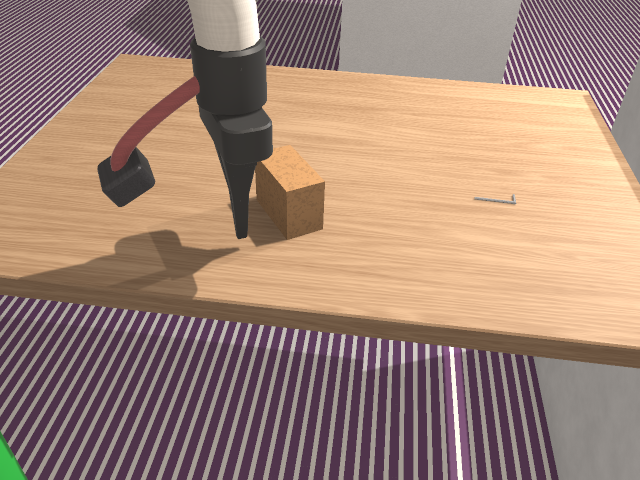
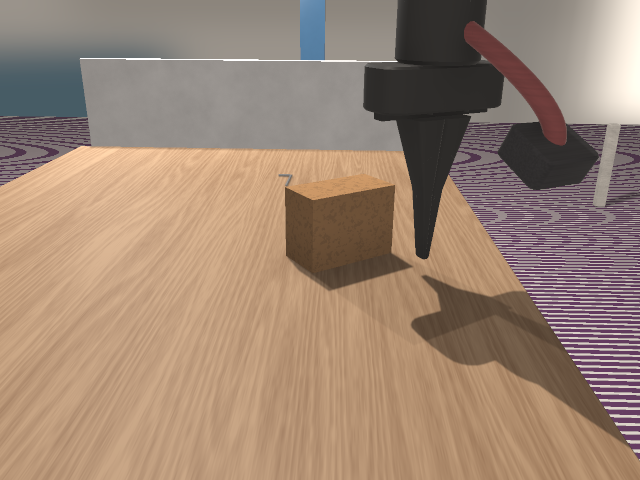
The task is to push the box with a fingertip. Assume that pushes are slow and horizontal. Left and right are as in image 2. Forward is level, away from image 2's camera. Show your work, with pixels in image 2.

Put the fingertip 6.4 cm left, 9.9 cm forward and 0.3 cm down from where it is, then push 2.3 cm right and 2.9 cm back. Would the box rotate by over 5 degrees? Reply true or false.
Center of mass: [339, 220]
Path: [342, 221] to [367, 231]
Looking along the push, its line passes 3.9 cm left of the center of mass.
Pushing on the left turns it clockwise.
Answer: true
